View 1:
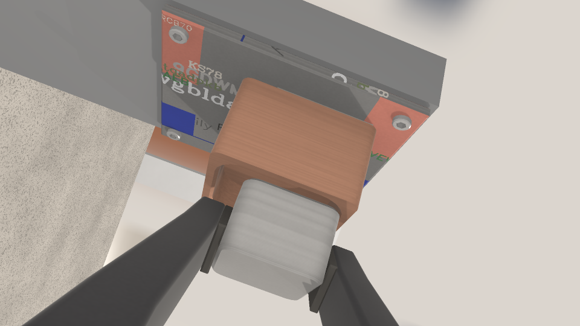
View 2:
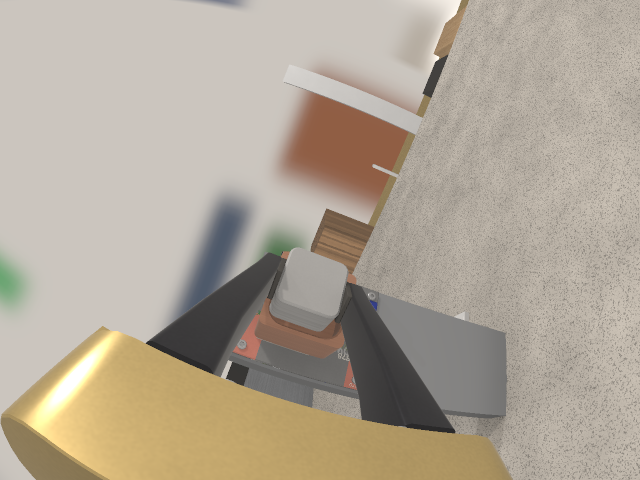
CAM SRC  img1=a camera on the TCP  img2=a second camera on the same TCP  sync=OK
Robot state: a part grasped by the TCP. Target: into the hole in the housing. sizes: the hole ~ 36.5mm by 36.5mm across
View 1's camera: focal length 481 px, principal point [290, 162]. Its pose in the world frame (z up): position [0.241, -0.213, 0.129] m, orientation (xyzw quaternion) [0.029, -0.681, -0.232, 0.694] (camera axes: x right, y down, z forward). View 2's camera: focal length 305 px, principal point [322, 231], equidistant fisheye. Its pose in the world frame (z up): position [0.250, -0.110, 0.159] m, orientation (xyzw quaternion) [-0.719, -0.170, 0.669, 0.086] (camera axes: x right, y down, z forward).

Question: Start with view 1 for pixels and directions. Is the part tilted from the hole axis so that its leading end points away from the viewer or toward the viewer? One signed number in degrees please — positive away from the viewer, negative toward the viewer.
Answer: 0

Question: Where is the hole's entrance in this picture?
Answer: [270, 207]

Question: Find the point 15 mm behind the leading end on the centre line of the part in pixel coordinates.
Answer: [269, 255]

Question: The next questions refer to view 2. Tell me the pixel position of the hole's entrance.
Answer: [311, 297]

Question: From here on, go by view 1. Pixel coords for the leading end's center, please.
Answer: [284, 209]

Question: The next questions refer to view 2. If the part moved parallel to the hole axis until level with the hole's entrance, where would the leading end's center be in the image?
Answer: [303, 299]

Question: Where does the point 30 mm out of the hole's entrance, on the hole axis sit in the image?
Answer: [329, 271]

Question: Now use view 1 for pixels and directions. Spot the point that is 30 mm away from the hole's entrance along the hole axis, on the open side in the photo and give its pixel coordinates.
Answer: [238, 302]

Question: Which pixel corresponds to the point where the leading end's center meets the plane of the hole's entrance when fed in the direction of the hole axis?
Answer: [284, 208]

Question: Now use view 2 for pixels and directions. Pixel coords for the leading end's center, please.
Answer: [303, 299]

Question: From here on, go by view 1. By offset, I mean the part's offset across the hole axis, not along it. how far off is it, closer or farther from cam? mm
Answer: closer, 2.0 mm

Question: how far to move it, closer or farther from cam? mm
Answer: farther, 2.0 mm

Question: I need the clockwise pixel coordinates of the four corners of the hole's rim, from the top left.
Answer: [220, 159], [346, 206], [310, 245], [209, 207]

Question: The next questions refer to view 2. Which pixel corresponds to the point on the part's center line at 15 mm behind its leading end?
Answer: [310, 286]

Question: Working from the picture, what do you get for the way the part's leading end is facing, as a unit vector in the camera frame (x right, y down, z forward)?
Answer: [-0.29, 0.56, 0.78]

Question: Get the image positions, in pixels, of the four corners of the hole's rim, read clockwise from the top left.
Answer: [287, 256], [351, 279], [337, 341], [265, 318]

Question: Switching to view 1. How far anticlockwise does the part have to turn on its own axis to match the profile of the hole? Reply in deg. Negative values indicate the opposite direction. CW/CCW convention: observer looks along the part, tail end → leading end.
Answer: 1

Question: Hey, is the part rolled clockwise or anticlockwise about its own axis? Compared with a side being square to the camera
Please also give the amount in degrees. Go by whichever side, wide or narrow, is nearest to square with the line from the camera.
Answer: Clockwise, 7 degrees

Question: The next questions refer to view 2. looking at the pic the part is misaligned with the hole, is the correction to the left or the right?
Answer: to the right

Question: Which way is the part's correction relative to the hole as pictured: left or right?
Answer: Right
